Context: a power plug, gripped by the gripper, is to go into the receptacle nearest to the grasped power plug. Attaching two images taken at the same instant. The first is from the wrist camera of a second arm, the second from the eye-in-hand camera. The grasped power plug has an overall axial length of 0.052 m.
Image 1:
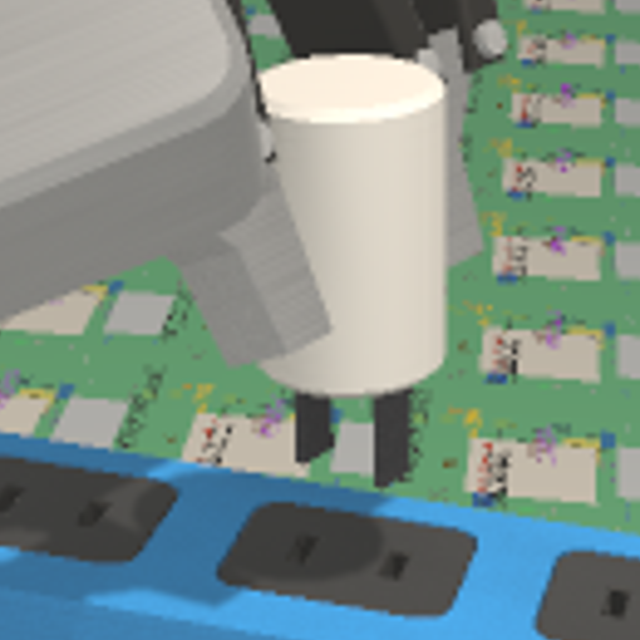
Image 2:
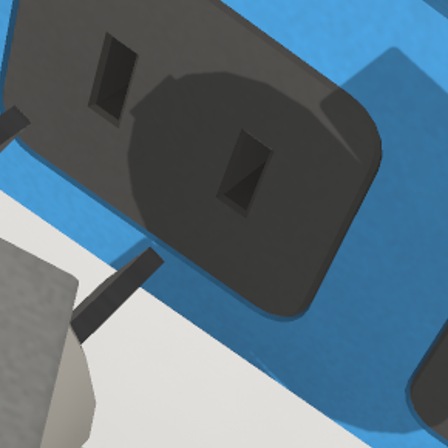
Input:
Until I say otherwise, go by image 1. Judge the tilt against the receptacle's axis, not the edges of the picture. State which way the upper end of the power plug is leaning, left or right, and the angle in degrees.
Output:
Left, 4.3 degrees
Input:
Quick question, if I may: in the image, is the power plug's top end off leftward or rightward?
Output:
It is off 4.3° leftward.
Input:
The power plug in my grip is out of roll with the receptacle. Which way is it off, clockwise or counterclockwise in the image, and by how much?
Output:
Clockwise, by 22.5°.
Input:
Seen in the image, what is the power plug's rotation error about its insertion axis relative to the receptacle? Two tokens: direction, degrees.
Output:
clockwise 22.5
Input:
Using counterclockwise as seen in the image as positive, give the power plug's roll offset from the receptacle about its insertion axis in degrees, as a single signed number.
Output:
-22.5
